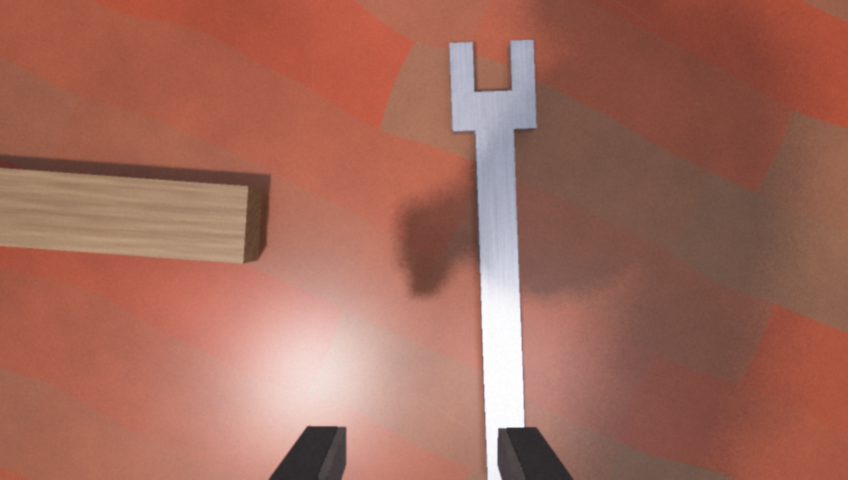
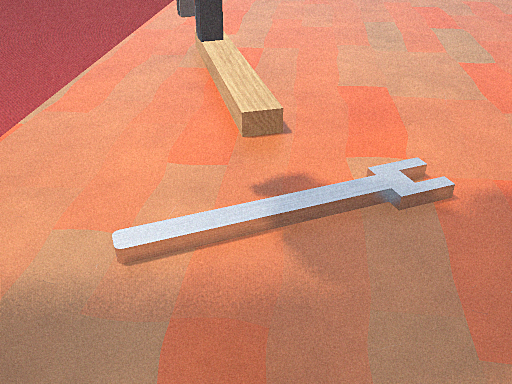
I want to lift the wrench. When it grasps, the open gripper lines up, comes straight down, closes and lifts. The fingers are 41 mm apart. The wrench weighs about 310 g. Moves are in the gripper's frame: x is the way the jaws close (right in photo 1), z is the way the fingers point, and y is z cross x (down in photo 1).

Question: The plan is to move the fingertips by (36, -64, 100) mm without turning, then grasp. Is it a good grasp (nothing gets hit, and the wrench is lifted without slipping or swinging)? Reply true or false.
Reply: true

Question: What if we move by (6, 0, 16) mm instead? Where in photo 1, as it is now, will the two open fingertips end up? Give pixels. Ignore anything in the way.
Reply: (374, 423) and (510, 424)

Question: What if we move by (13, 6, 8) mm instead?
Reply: (396, 454) and (539, 455)
